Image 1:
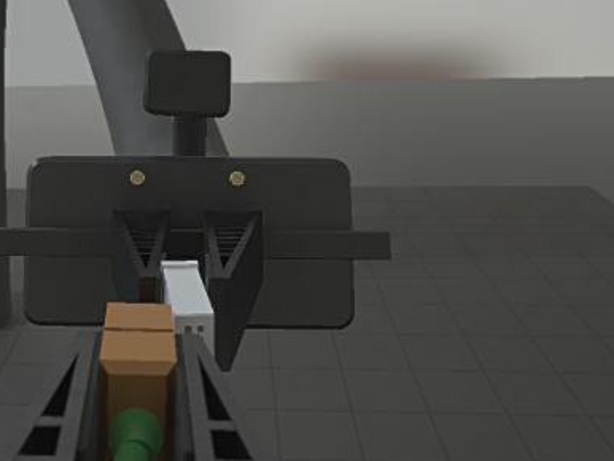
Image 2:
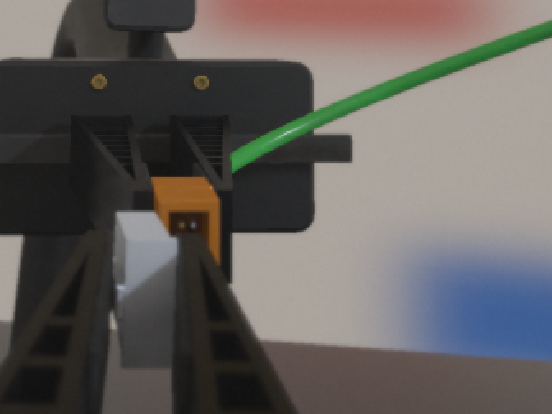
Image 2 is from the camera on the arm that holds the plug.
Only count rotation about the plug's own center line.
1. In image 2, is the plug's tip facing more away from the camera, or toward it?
Away
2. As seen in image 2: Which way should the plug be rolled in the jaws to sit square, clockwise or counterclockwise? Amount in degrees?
0 degrees
